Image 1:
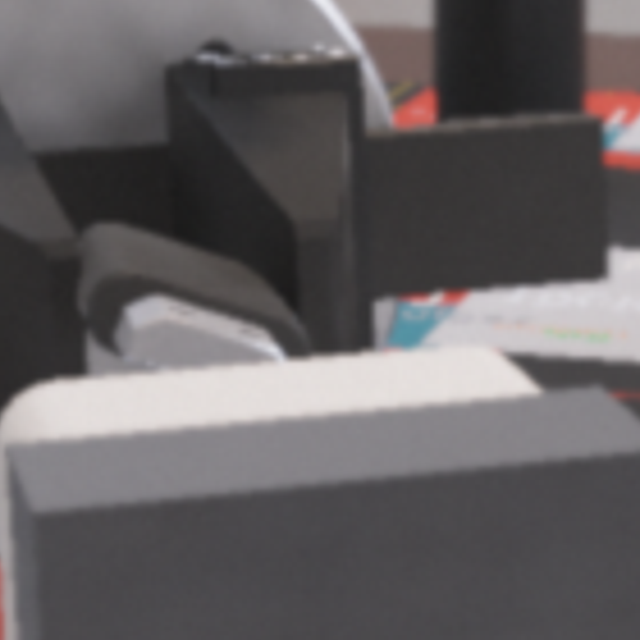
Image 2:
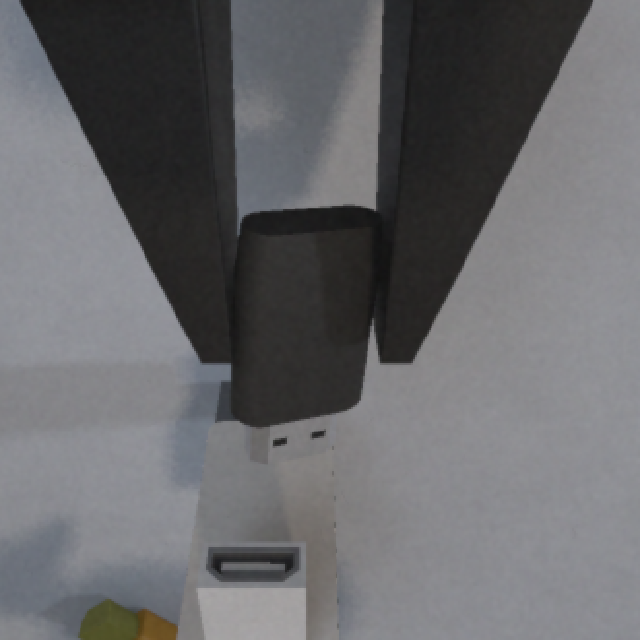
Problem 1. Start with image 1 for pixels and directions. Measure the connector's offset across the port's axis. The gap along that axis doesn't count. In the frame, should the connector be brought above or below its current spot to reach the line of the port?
Above

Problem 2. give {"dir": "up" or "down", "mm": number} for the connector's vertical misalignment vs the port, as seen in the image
{"dir": "down", "mm": 1}

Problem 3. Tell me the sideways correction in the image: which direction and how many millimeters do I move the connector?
Left, 7 mm

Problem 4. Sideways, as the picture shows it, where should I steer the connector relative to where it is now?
Further left

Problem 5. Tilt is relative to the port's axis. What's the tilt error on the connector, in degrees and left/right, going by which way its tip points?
5° left

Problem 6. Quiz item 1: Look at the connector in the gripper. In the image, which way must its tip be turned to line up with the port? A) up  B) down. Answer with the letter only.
B
